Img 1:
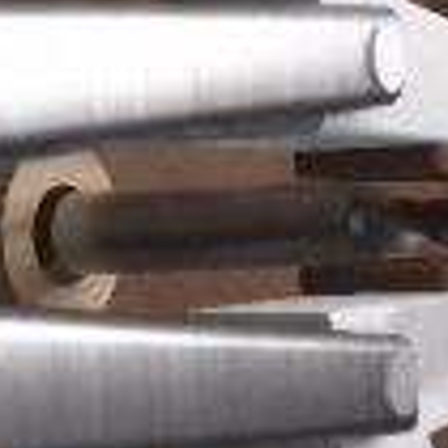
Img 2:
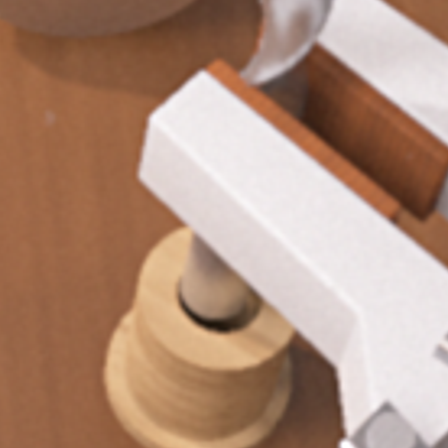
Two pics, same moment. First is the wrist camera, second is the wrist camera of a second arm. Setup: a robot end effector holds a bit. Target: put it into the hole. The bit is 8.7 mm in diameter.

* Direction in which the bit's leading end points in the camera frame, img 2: [-0.06, 0.56, 0.82]
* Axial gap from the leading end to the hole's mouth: 0 mm
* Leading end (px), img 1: [71, 233]
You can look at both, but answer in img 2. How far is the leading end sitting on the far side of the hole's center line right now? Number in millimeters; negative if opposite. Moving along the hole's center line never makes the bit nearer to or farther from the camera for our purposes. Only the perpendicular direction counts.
0
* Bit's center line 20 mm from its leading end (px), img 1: [227, 228]
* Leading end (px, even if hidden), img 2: [214, 290]
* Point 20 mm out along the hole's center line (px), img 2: [241, 216]
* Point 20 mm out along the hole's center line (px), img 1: [221, 230]
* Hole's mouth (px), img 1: [65, 235]
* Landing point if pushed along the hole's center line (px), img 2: [213, 291]
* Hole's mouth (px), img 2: [219, 294]
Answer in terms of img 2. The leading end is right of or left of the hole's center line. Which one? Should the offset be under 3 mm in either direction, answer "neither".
neither
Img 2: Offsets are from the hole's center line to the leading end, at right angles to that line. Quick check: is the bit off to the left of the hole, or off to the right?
It's off to the left.
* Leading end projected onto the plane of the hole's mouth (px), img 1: [69, 233]
